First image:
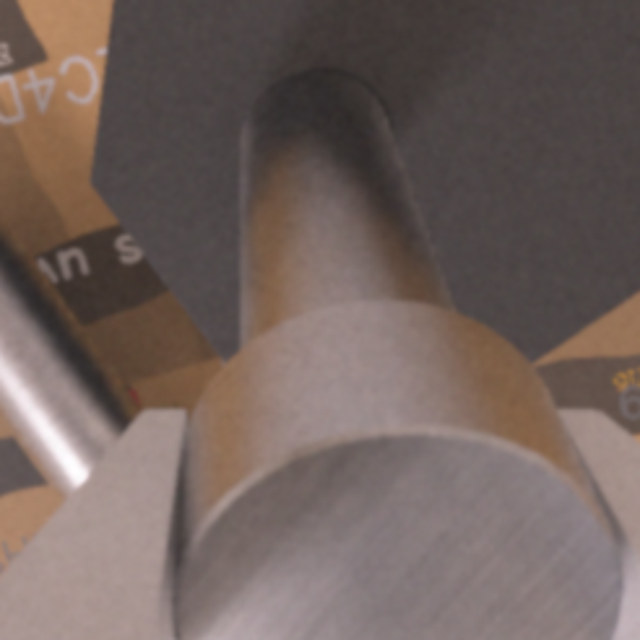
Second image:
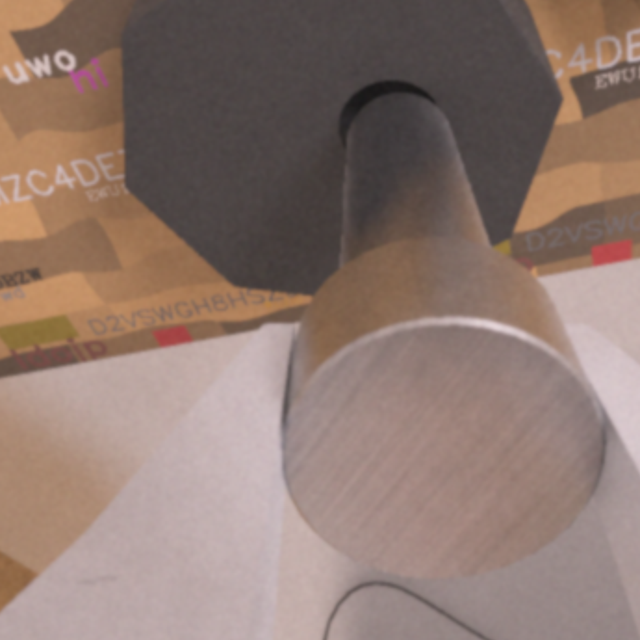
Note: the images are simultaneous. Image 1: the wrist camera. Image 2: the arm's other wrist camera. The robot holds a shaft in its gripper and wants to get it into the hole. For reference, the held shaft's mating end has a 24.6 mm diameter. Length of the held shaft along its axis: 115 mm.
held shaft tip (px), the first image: [315, 144]
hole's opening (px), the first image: [324, 141]
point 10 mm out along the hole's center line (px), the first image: [327, 145]
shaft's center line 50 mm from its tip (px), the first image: [337, 272]
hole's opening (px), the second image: [390, 126]
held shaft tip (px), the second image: [399, 145]
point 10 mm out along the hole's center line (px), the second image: [391, 150]
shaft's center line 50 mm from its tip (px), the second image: [411, 230]
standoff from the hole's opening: 8 mm
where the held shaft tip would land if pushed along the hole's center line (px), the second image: [398, 127]
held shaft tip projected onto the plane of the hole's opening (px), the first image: [313, 141]

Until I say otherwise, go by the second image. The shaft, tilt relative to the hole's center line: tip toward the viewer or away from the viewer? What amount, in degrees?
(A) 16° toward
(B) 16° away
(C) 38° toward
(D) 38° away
B

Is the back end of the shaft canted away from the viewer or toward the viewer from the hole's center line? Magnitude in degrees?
toward, 16°

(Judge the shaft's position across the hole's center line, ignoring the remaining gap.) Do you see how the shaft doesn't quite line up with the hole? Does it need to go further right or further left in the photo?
It needs to go further left.

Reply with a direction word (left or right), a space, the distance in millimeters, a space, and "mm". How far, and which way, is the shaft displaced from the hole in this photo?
right 2 mm
